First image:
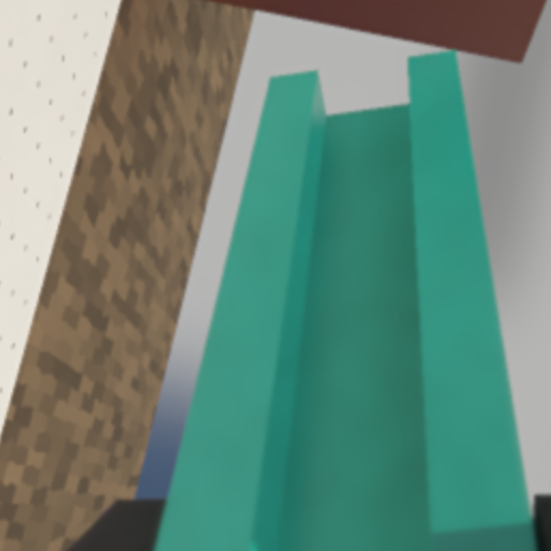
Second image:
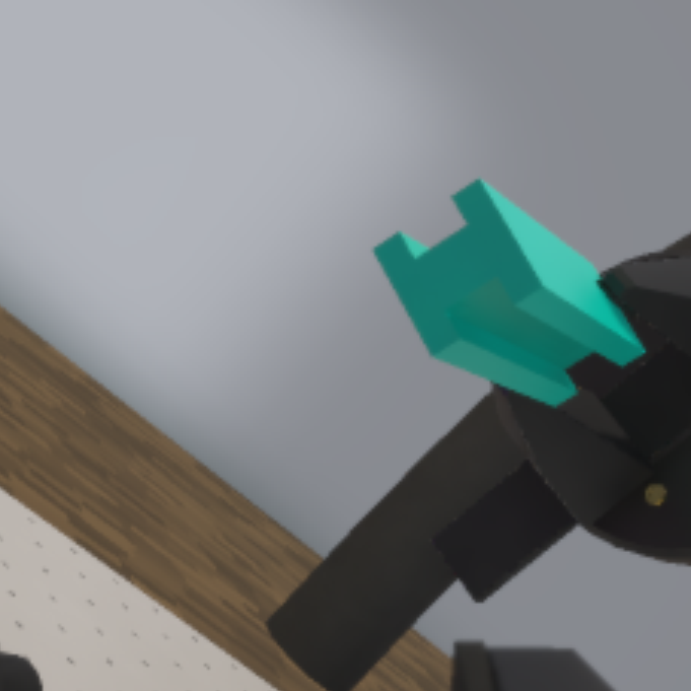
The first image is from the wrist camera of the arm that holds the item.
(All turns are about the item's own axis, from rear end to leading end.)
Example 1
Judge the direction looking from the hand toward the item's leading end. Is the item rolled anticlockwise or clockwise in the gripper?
Anticlockwise
